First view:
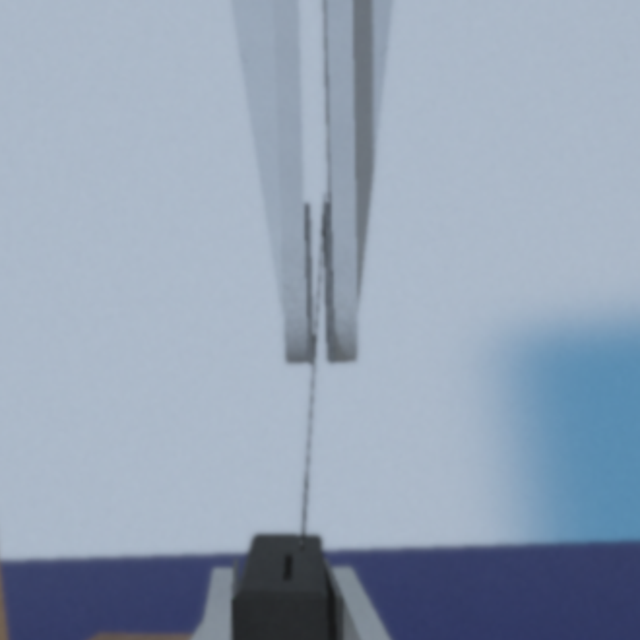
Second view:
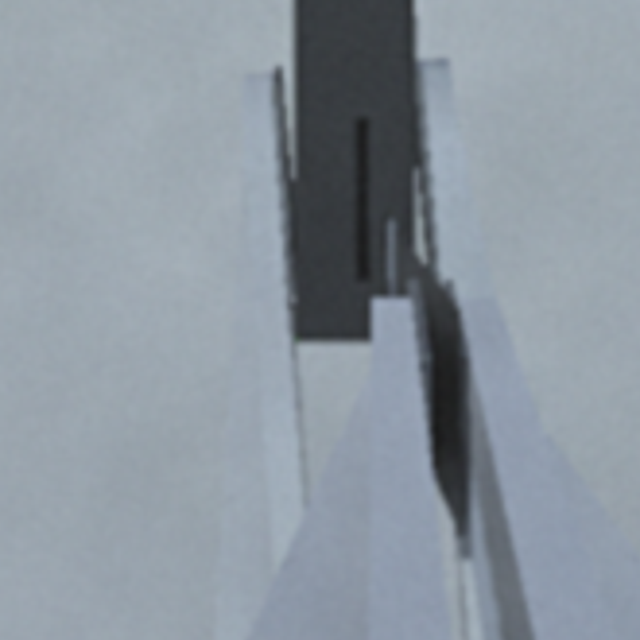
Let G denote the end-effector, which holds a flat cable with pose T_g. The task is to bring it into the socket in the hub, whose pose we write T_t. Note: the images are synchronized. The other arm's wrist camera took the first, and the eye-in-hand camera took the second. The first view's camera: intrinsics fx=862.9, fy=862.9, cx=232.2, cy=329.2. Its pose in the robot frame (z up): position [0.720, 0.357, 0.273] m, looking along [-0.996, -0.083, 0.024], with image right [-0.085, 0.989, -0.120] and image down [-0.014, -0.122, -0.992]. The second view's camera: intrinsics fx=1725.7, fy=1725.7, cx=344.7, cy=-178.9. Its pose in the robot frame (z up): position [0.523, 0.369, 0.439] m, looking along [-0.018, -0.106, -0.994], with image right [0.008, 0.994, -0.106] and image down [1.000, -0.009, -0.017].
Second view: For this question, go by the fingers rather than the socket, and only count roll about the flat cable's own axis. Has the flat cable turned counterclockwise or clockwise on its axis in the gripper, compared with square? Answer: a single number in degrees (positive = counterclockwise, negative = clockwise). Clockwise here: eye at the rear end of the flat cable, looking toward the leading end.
0

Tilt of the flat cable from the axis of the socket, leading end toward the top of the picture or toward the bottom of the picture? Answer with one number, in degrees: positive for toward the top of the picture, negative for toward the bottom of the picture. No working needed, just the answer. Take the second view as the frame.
-3

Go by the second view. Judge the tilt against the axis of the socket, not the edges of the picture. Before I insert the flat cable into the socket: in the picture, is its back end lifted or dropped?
Lifted

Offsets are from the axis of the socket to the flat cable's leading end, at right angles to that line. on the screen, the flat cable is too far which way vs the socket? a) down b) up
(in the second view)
a
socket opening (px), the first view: (288, 566)
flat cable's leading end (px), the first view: (302, 542)
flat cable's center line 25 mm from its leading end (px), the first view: (312, 393)
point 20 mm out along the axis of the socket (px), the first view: (287, 454)
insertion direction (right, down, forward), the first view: [0.01, 1.00, -0.03]
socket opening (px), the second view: (362, 199)
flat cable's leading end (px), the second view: (387, 295)
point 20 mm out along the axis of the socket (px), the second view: (365, 235)
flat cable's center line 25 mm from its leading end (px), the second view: (413, 340)
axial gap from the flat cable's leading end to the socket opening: 6.4 mm
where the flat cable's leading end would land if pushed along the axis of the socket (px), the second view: (386, 282)
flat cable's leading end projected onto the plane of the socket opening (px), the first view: (302, 580)

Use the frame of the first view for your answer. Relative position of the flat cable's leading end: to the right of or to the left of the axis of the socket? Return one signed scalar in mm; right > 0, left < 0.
2.5
